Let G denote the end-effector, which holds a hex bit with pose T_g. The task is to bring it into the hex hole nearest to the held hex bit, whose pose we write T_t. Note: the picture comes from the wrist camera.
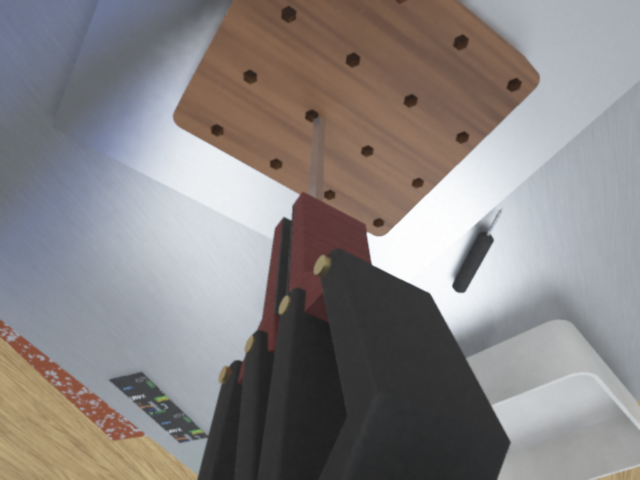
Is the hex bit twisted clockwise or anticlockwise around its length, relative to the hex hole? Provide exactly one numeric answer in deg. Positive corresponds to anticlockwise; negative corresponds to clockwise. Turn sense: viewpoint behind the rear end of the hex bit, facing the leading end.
+2

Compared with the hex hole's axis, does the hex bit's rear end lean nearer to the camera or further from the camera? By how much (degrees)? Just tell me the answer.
1 degree further

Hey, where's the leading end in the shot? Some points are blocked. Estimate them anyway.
(319, 122)

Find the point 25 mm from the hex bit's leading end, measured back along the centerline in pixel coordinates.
(317, 154)

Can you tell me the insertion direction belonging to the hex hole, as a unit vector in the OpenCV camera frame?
[0.01, -0.65, 0.76]

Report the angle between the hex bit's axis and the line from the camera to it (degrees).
28

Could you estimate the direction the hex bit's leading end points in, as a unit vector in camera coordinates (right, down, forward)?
[0.02, -0.66, 0.75]

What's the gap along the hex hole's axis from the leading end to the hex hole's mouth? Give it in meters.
0.0014 m
